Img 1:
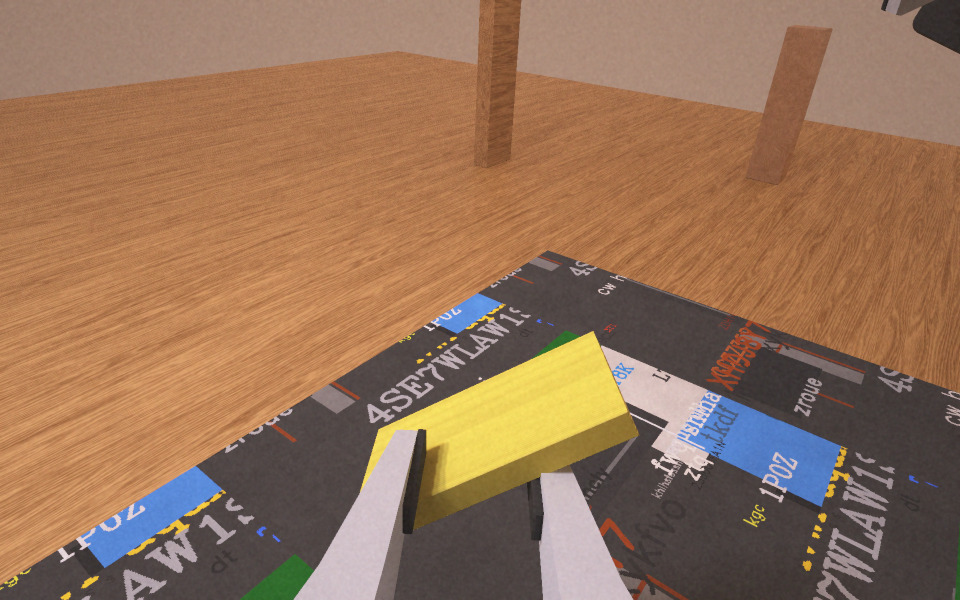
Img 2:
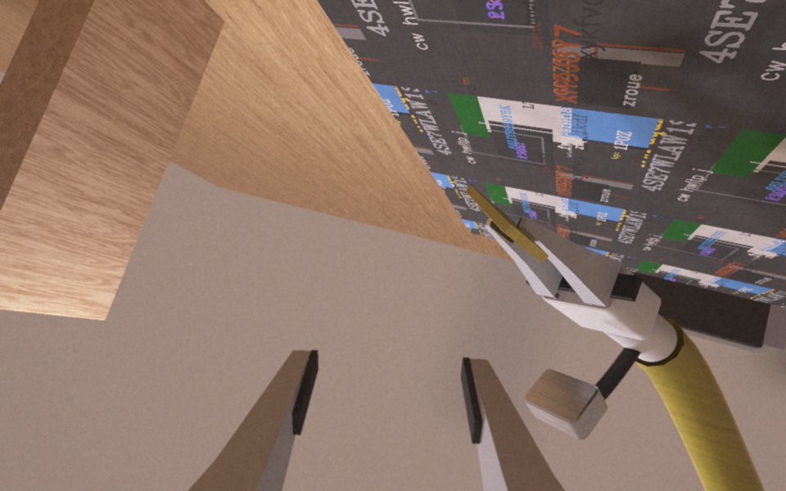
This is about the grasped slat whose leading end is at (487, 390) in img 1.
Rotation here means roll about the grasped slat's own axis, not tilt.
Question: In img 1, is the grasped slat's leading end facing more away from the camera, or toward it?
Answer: away

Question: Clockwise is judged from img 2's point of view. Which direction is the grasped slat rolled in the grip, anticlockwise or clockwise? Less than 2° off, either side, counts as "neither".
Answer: clockwise

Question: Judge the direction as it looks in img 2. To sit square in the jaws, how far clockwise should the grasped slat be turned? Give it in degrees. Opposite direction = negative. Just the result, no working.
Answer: -30

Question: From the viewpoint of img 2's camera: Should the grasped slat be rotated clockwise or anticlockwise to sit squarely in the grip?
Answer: anticlockwise
